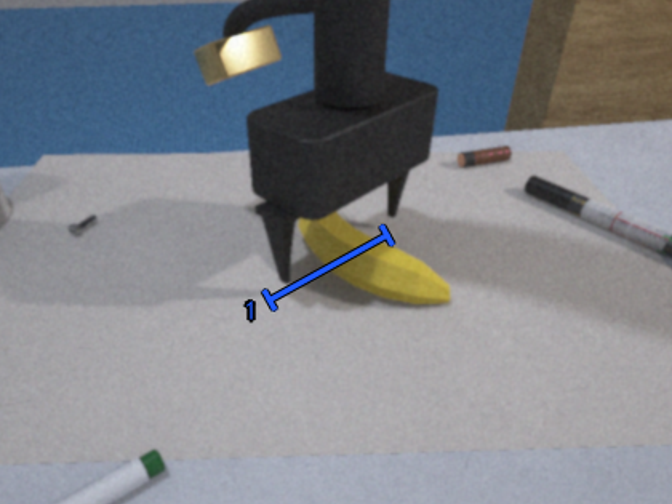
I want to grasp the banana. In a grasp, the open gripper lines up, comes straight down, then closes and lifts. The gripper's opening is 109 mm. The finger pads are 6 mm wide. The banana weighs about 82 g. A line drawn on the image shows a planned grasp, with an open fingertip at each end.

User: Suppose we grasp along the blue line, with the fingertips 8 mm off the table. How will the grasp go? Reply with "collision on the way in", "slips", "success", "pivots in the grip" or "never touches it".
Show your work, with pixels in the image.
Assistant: Open fingertips: (269, 300) and (387, 235)
Way in: clear.
The fingers overlap it by 22 mm from their tips.
Width at the pads: 34 mm
Once gripped, the pads press on it head-on.
Weight: about 82 g
Center of mass: (351, 248), 8 mm horizontally from the middle of where it's gripped
The pads can hold that.
Answer: success
